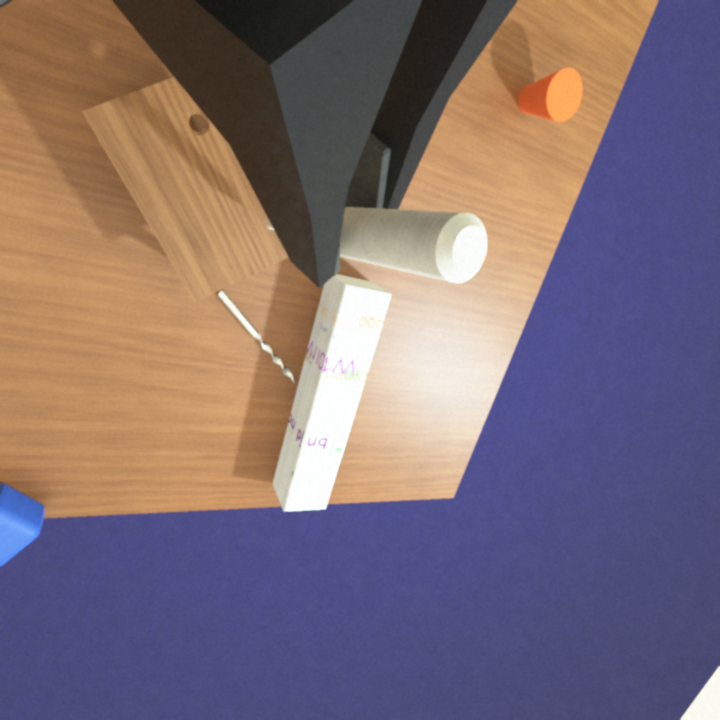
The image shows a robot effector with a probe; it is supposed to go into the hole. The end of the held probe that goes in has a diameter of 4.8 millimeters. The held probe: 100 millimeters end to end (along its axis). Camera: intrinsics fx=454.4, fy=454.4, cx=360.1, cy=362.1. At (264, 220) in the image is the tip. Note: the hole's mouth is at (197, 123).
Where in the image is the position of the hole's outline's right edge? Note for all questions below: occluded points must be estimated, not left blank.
(206, 123)
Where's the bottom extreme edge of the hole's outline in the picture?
(199, 132)
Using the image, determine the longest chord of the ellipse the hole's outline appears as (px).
19 px
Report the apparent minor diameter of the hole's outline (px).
16 px
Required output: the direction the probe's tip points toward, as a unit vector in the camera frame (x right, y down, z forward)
[-0.52, -0.30, 0.80]
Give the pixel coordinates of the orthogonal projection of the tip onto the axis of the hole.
(200, 122)
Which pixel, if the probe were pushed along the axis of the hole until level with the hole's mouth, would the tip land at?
(259, 218)
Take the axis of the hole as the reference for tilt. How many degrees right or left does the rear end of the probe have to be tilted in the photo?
8° left.
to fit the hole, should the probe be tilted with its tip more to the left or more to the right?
right
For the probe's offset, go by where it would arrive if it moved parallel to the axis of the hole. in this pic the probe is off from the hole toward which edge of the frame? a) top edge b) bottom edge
b
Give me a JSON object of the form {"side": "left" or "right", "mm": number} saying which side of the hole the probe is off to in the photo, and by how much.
{"side": "right", "mm": 17}
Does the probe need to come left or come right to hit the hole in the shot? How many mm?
Left, 17 mm
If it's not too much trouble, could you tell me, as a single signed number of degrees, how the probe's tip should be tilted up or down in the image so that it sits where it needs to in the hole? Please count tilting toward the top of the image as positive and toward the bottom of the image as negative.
+5°
